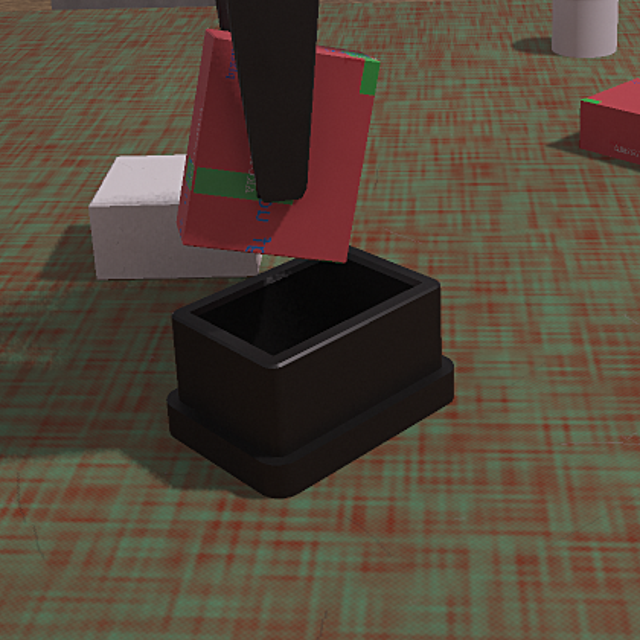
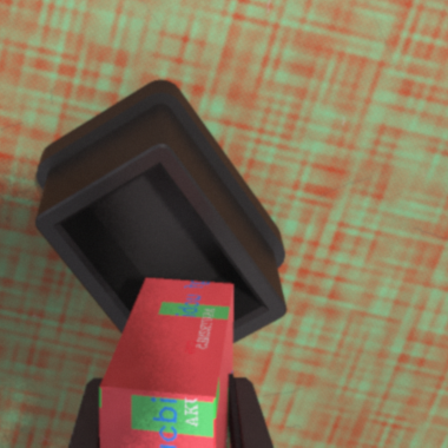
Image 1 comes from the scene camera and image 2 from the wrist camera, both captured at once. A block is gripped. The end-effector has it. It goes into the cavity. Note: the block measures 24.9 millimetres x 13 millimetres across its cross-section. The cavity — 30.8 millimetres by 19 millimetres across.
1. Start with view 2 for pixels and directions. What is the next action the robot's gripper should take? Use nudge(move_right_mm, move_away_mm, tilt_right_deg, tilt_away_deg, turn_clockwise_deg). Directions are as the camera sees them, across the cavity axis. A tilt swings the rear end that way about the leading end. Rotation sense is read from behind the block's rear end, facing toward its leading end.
nudge(-3.7, -7.7, 8, 14, -33)
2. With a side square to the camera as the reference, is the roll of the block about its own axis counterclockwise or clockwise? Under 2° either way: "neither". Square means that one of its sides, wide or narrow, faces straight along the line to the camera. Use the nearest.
counterclockwise
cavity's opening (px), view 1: (307, 297)
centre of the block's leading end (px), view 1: (259, 243)
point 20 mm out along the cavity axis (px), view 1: (301, 181)
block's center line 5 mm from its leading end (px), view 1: (264, 212)
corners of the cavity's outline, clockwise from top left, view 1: (195, 312), (336, 250), (416, 282), (274, 352)
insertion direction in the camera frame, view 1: [0.05, 0.95, 0.32]
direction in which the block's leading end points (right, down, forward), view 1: [-0.16, 0.98, 0.13]
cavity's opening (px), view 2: (162, 268)
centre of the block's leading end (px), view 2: (189, 361)
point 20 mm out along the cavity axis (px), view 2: (163, 357)
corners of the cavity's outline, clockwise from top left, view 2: (59, 226), (158, 168), (263, 309), (166, 361)
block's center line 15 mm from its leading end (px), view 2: (175, 419)
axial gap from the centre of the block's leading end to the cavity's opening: 12.1 mm
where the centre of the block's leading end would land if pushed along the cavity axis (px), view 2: (186, 308)
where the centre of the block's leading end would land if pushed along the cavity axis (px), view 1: (263, 313)
